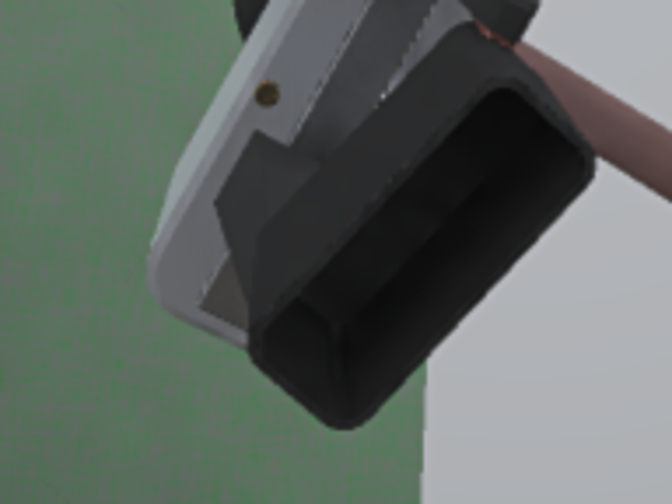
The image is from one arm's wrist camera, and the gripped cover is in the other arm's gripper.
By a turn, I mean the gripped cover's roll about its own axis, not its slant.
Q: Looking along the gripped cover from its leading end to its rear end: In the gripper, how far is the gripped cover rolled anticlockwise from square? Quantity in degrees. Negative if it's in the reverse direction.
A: -14
